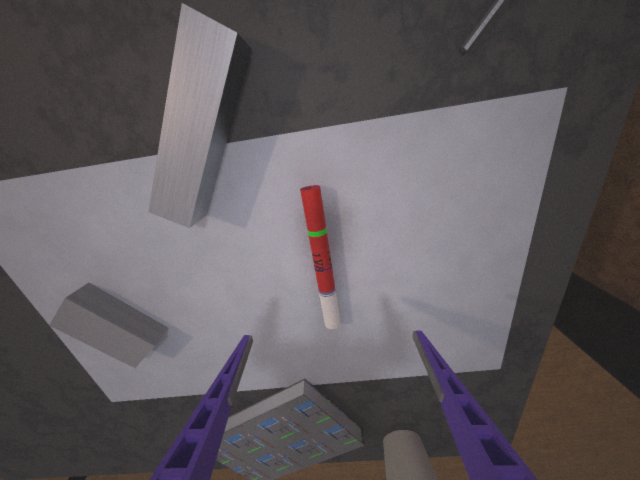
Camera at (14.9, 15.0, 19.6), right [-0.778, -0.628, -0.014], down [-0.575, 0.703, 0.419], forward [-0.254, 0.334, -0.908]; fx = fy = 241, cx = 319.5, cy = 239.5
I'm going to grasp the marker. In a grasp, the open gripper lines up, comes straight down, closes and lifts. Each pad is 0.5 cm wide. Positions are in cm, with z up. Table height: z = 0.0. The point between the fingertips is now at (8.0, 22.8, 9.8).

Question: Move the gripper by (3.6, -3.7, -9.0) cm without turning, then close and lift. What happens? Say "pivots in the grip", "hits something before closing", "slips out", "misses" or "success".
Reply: success

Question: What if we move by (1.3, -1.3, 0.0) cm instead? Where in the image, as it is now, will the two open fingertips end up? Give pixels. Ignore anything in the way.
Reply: (245, 312) and (415, 307)

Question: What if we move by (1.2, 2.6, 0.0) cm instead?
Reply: (211, 353) and (363, 350)
